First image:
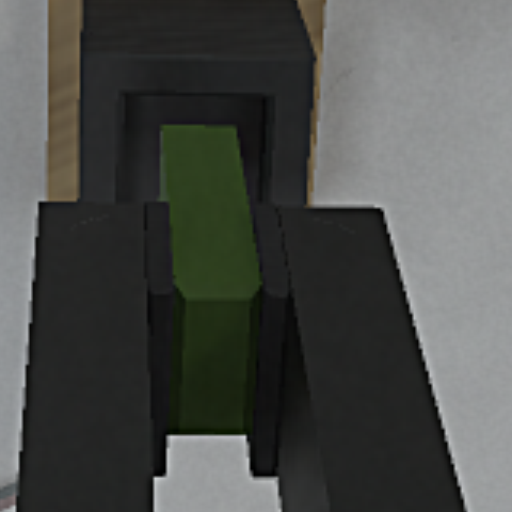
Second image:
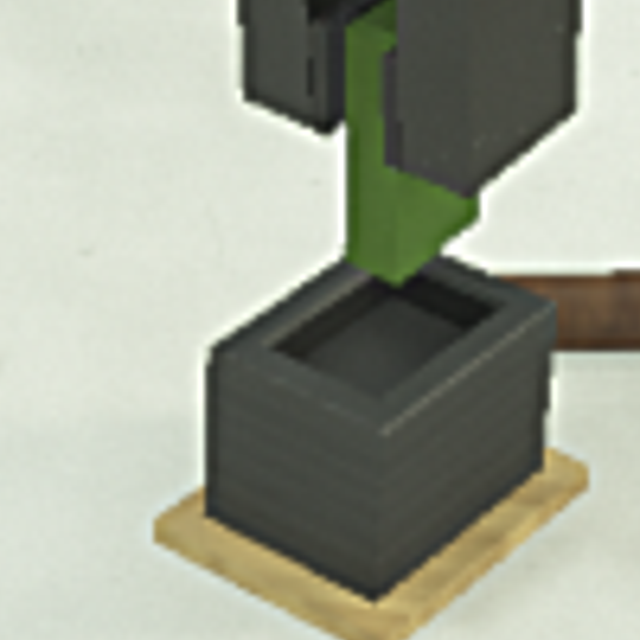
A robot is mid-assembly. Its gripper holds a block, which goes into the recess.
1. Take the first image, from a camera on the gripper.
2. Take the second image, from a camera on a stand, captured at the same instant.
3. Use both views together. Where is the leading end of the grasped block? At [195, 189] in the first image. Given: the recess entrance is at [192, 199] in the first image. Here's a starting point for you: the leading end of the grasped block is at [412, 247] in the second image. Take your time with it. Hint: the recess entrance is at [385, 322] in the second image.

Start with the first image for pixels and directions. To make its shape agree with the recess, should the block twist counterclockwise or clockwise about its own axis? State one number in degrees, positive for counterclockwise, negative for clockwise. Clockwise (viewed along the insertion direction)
0
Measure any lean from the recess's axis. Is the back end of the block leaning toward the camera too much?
No
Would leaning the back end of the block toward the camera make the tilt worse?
No
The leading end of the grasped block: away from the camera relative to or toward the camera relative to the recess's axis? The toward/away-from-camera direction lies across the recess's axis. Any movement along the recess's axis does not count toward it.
Toward
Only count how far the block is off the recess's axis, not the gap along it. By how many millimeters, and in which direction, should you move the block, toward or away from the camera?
5 mm away from the camera
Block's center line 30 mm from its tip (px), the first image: [213, 355]
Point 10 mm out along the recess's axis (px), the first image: [197, 241]
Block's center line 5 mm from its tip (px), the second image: [412, 210]
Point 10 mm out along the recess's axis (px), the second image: [390, 246]
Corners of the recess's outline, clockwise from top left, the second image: [268, 341], [394, 255], [500, 303], [376, 394]
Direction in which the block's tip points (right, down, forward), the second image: [-0.05, 0.83, 0.56]
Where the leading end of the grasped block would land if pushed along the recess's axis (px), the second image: [408, 303]
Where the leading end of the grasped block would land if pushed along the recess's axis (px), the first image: [191, 159]
